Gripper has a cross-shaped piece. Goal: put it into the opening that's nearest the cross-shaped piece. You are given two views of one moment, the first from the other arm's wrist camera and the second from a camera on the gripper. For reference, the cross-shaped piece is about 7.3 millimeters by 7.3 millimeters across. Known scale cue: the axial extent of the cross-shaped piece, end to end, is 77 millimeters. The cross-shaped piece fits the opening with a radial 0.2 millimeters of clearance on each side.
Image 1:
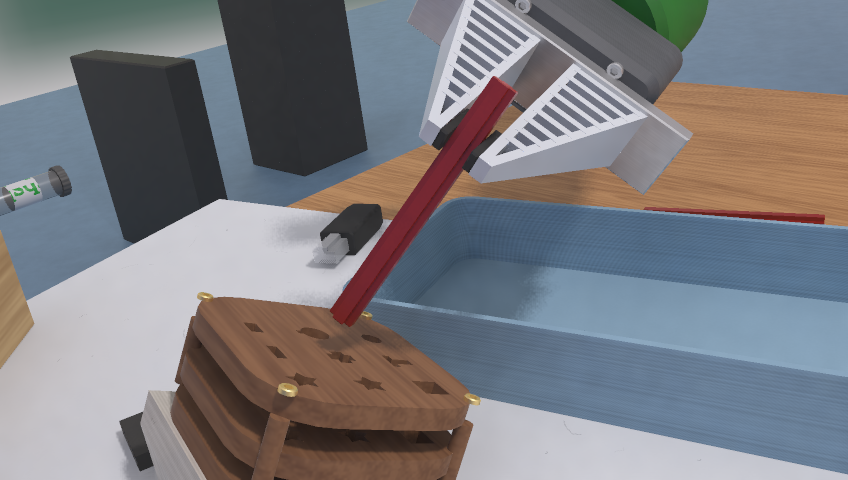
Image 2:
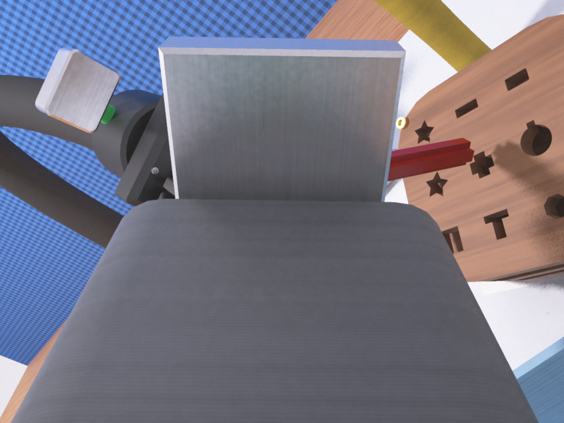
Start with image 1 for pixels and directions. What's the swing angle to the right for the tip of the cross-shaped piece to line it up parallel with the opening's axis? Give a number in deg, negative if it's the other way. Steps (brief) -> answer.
Tip at x=341, y=318
50 mm back along its center line: x=443, y=172
If it were straight, that would be at x=392, y=143
The difference has a component of 57.2 px to the right
At about 3.81 px/mm, that's 57.2 / 3.81 = 15.0 mm
Its back end leans asin(15.0 / 50) = 17° that way, so its tip points to the left
Answer: 17

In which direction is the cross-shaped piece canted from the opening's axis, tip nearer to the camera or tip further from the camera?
Further

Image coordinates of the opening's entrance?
x=341, y=357

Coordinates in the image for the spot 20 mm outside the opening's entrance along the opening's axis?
x=360, y=289

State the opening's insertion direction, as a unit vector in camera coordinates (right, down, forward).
[-0.29, 0.95, 0.16]

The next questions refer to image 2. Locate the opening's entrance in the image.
x=481, y=164

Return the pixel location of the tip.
x=465, y=151

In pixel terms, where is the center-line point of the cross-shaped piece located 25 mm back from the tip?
x=394, y=165

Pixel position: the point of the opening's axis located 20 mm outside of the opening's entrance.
x=439, y=156

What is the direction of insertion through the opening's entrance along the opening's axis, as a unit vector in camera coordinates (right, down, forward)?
[0.83, 0.06, 0.56]

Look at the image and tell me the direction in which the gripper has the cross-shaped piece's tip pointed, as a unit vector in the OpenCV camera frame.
[0.91, -0.20, 0.36]

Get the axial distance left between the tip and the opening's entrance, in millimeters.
10.5 mm

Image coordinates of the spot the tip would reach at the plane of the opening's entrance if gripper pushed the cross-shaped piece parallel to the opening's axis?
x=486, y=155

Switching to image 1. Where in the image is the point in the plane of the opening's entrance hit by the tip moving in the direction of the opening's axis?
x=331, y=353

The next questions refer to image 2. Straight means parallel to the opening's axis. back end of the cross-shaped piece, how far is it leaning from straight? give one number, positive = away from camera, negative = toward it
+8°

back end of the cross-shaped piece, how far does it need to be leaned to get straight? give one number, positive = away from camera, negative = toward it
-8°
